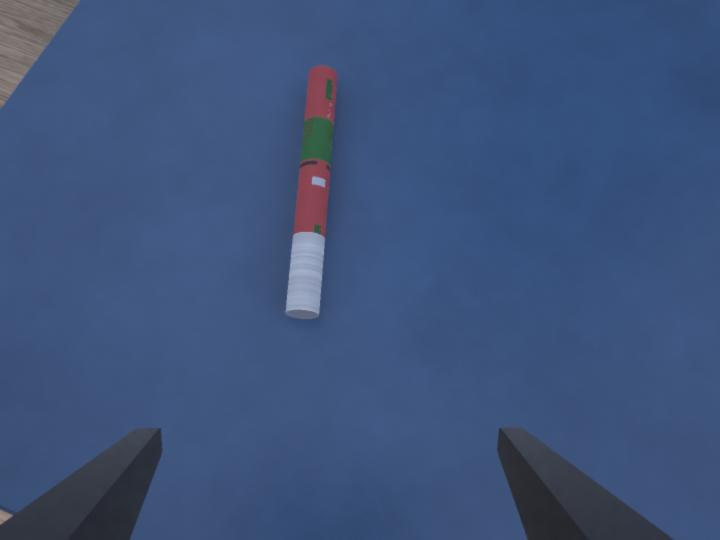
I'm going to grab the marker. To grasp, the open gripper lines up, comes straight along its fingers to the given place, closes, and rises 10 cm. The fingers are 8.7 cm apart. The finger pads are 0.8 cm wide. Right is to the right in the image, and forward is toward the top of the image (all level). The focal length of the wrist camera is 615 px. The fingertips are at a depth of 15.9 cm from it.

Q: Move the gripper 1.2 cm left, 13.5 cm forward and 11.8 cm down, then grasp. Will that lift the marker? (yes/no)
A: yes

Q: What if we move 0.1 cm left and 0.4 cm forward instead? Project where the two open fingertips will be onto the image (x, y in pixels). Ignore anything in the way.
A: (160, 423) and (494, 422)

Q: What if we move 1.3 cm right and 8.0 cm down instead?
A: (251, 457) and (478, 457)
